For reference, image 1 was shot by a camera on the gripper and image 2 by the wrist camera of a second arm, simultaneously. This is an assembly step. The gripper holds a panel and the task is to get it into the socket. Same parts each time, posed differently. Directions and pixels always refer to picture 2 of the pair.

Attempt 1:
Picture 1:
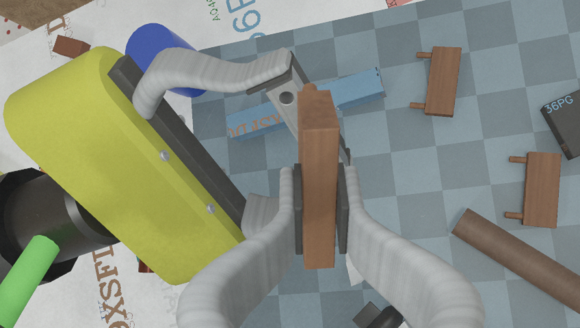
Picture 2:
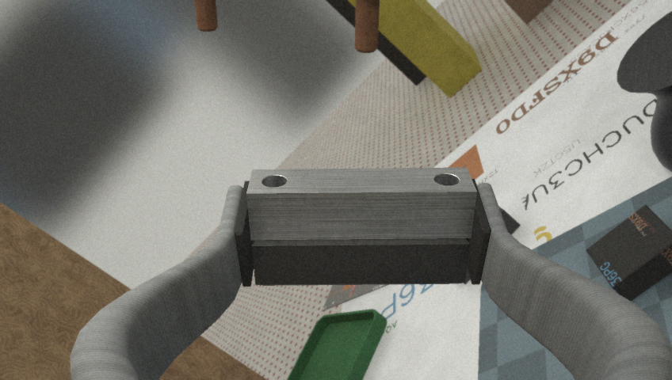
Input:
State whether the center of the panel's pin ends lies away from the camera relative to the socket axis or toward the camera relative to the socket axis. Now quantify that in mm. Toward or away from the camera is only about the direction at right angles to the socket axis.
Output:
Away, 7.0 mm
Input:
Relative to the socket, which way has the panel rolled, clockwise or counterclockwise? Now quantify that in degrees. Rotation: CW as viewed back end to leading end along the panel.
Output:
Clockwise, 27°
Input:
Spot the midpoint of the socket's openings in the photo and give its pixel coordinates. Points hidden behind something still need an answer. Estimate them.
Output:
[360, 180]
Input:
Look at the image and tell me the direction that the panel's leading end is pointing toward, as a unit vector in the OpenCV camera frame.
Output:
[-0.01, 0.89, 0.46]

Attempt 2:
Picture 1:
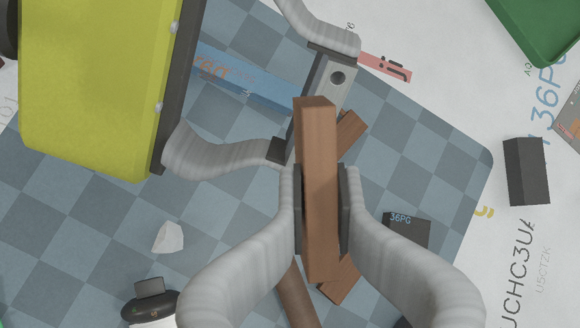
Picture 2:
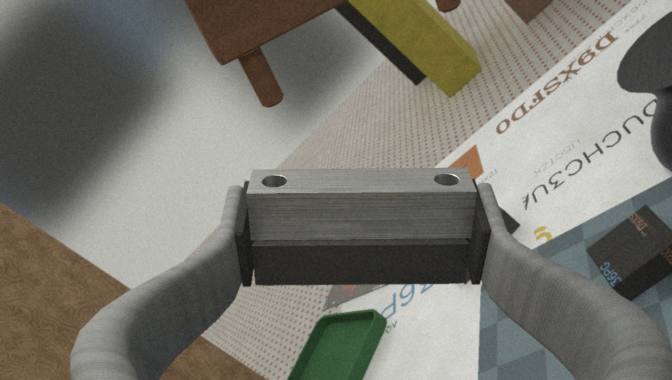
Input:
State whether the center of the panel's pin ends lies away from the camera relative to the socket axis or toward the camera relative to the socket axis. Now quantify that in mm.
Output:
Toward, 6.1 mm
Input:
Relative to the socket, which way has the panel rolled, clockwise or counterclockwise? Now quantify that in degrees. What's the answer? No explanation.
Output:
Counterclockwise, 20°
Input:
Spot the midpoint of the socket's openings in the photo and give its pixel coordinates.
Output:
[360, 180]
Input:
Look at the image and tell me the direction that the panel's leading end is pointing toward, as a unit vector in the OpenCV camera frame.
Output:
[0.39, 0.80, 0.46]

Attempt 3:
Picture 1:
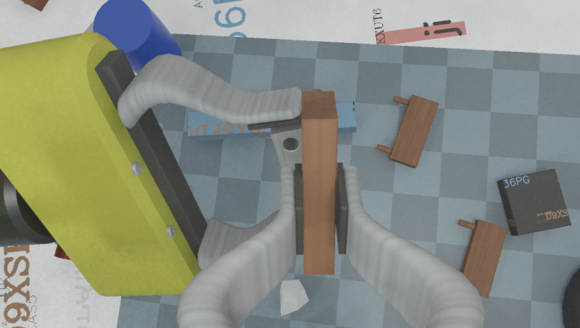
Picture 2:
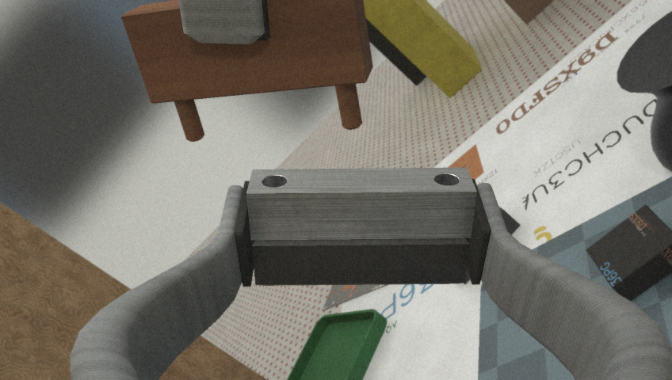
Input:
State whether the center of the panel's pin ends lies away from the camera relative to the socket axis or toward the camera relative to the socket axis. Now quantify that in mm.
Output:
Away, 9.7 mm
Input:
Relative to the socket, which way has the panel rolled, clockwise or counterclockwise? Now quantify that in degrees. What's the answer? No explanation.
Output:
Clockwise, 12°
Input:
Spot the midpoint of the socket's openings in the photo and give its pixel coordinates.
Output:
[360, 180]
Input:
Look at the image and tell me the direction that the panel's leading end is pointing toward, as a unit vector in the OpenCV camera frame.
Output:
[0.17, 0.86, 0.48]

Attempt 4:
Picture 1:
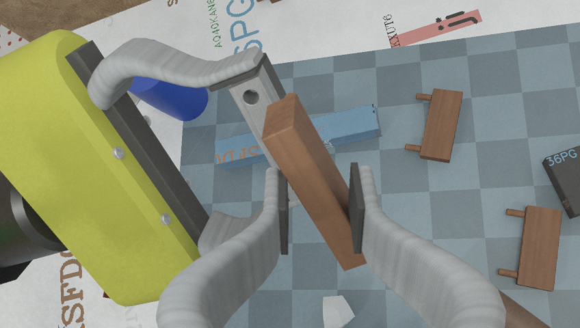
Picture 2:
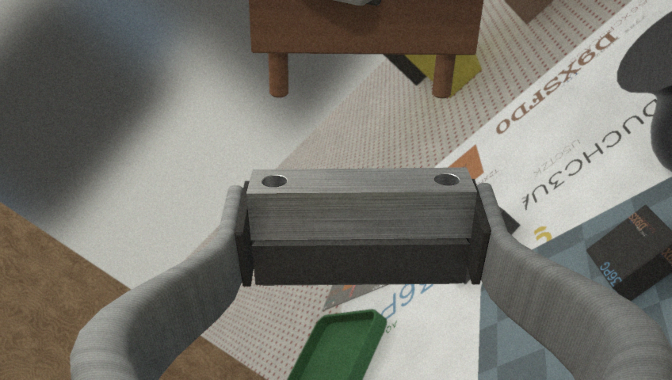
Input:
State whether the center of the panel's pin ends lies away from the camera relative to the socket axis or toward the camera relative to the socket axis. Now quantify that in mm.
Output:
Away, 16.7 mm
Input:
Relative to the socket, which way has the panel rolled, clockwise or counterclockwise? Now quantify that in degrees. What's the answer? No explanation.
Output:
Counterclockwise, 3°
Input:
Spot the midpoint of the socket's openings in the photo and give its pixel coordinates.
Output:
[360, 180]
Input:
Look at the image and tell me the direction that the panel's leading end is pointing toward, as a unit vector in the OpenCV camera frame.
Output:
[-0.02, 0.87, 0.49]

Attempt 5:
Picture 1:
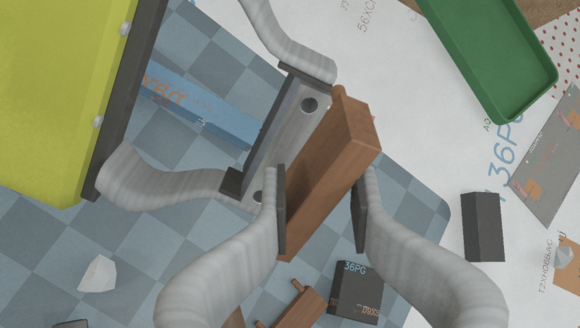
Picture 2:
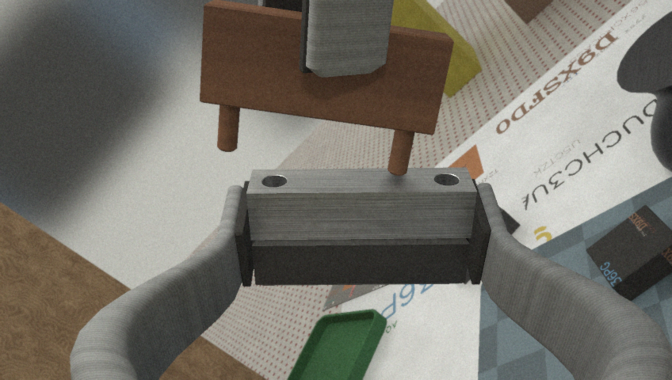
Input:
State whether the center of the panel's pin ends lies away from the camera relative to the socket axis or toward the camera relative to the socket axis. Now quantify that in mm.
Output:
Away, 2.8 mm
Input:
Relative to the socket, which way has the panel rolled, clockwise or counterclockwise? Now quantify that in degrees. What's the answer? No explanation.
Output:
Clockwise, 2°
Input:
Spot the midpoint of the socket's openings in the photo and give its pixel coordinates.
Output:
[360, 180]
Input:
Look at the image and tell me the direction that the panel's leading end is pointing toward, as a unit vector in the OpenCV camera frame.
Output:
[-0.14, 0.91, 0.40]
